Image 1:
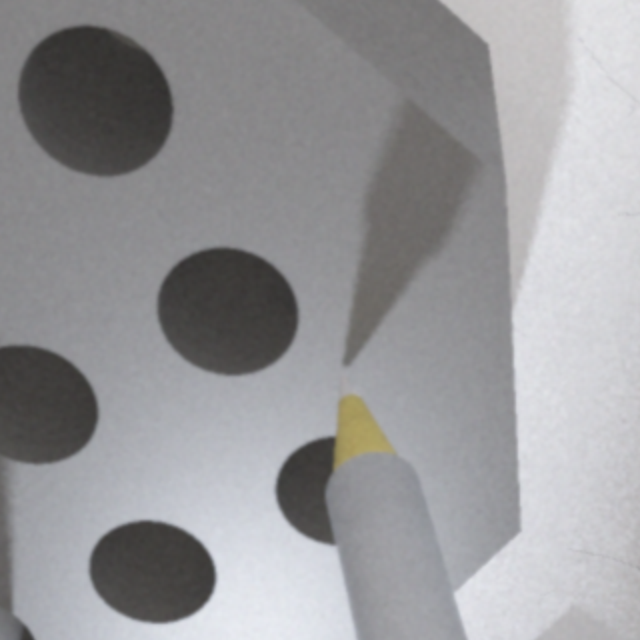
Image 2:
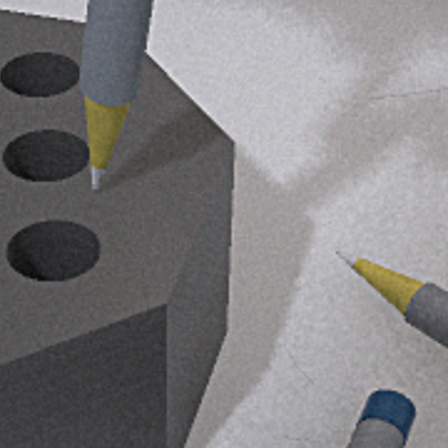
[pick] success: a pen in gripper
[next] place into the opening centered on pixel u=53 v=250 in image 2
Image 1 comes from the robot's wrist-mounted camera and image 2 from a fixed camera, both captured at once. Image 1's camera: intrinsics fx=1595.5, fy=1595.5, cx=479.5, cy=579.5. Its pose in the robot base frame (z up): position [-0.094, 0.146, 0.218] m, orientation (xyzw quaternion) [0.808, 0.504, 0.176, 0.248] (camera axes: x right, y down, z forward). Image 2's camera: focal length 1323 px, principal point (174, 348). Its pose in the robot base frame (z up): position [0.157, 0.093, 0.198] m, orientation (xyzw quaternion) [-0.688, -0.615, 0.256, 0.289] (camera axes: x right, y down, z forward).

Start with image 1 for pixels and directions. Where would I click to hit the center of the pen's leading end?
(344, 379)
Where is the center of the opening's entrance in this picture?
(340, 492)
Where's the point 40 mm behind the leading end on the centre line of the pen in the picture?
(402, 602)
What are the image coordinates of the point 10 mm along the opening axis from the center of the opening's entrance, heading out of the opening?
(337, 539)
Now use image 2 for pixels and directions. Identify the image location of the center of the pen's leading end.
(95, 187)
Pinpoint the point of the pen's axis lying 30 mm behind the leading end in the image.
(115, 44)
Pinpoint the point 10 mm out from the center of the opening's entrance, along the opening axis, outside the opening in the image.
(49, 201)
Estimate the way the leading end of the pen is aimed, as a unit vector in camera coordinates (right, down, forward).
[-0.14, 0.63, 0.76]
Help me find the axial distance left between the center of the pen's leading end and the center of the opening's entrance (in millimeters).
1.5 mm
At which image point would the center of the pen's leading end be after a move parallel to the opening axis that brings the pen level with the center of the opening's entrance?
(96, 194)
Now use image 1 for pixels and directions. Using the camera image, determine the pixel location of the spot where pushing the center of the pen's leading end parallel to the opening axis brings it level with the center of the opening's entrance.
(344, 373)
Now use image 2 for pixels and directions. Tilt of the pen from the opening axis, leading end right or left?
left
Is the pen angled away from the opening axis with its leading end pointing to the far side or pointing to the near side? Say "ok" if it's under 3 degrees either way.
far side
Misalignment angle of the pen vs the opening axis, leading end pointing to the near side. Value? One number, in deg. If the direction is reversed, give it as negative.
-6.6
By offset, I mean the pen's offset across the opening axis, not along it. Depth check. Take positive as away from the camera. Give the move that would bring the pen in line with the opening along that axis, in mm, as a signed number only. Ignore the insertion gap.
-13.8
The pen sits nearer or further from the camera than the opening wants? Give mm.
Further, 13.8 mm.
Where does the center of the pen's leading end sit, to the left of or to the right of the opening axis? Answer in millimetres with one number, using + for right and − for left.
7.6
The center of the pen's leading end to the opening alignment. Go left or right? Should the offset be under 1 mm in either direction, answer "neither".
left
